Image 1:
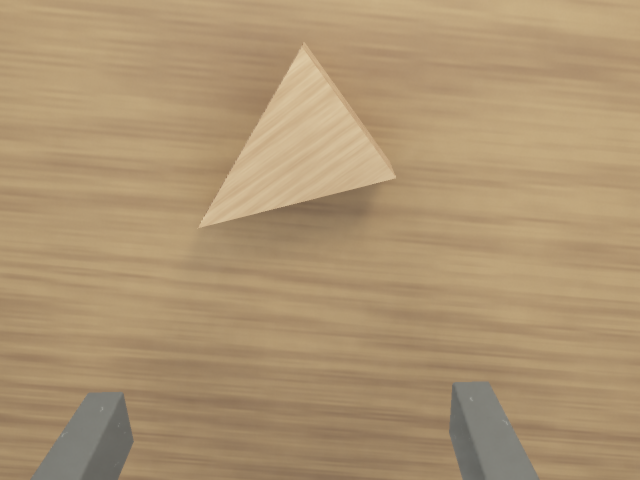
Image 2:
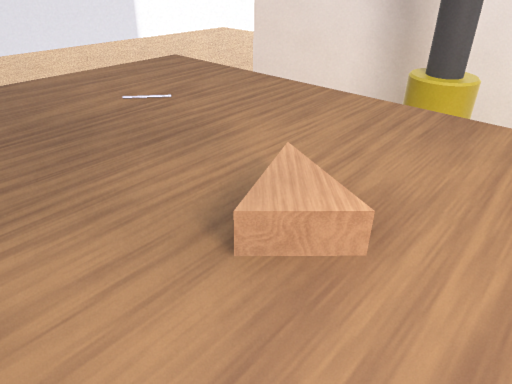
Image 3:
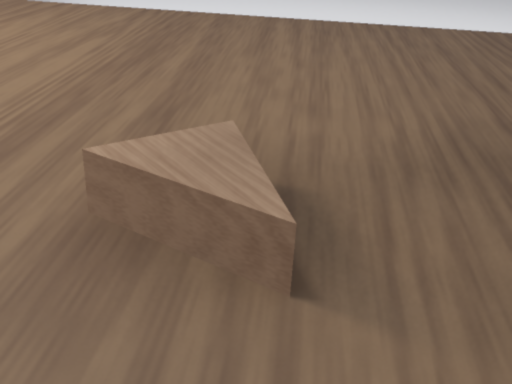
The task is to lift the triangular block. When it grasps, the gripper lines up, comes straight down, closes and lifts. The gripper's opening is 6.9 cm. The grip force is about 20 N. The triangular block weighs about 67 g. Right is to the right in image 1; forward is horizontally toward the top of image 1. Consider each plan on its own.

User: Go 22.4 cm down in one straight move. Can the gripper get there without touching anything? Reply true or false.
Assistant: false

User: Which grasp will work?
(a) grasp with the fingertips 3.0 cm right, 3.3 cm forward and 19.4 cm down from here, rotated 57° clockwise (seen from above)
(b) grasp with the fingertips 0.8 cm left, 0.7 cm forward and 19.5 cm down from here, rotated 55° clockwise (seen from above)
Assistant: (b)

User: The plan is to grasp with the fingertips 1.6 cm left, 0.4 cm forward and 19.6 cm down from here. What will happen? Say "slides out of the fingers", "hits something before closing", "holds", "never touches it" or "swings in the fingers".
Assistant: hits something before closing

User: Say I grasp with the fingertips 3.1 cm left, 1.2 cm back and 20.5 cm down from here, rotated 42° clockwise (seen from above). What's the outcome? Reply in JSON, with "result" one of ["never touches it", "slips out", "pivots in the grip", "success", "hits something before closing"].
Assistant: {"result": "hits something before closing"}

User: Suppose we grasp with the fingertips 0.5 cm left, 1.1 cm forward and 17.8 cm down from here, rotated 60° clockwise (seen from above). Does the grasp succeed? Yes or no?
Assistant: Yes

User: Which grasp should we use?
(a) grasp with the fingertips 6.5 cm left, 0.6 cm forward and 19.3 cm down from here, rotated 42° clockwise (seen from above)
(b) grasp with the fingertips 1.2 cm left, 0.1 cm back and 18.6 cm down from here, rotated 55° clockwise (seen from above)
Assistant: (b)

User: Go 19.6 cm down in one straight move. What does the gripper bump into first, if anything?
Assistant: The triangular block

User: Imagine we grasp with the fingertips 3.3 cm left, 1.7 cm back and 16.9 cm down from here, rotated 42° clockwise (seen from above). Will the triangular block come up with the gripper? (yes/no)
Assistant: no

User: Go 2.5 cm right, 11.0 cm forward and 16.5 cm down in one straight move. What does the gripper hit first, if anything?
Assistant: Nothing
